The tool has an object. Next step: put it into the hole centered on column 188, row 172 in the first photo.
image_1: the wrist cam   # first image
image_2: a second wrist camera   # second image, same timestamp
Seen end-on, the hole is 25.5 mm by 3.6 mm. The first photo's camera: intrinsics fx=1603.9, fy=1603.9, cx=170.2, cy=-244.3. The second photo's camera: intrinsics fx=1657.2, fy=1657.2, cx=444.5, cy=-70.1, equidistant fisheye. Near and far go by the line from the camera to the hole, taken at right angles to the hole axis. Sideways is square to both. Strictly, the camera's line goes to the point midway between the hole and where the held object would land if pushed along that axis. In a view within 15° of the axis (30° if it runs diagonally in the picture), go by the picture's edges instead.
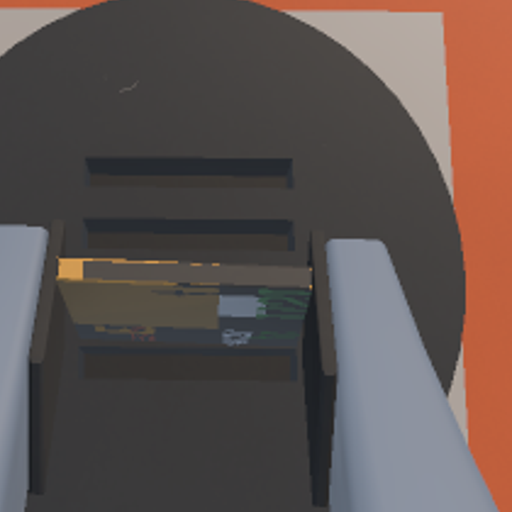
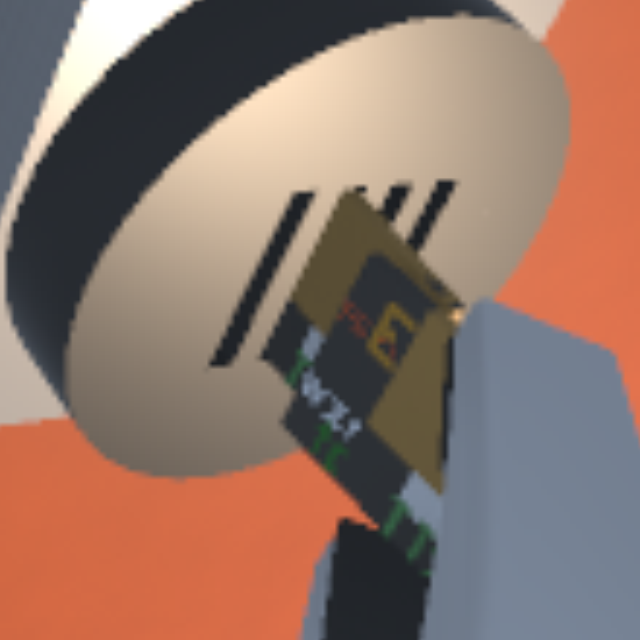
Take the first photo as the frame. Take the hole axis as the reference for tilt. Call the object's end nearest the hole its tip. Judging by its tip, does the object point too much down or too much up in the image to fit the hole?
down
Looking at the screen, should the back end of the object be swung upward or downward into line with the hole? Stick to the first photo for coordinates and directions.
downward
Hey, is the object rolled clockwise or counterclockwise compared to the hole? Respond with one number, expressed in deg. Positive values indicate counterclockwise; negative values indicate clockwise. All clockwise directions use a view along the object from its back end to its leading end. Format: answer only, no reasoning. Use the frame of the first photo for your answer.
-2
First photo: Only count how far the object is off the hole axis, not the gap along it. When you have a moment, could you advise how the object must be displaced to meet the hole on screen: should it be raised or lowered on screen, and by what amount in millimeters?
Raised, 19 mm
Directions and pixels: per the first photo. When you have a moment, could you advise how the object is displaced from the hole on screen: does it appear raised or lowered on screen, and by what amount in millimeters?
Lowered, 19 mm
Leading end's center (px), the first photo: [188, 333]
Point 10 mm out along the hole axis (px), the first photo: [188, 157]
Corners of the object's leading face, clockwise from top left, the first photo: [81, 319], [296, 327], [296, 347], [80, 338]
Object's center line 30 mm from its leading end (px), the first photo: [184, 277]
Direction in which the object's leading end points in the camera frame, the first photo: [0.02, 0.49, 0.87]
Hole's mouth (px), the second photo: [402, 265]
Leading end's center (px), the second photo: [328, 339]
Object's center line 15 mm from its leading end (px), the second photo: [421, 432]
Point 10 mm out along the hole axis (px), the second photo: [453, 321]
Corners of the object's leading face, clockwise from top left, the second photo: [368, 253], [381, 251], [291, 419], [278, 422]
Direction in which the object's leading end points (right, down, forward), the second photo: [-0.66, -0.52, 0.54]
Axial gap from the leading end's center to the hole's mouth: 10 mm
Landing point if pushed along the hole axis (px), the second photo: [278, 280]
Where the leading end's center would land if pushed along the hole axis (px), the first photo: [188, 340]
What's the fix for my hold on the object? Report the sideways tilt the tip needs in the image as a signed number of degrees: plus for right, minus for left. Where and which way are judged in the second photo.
4°
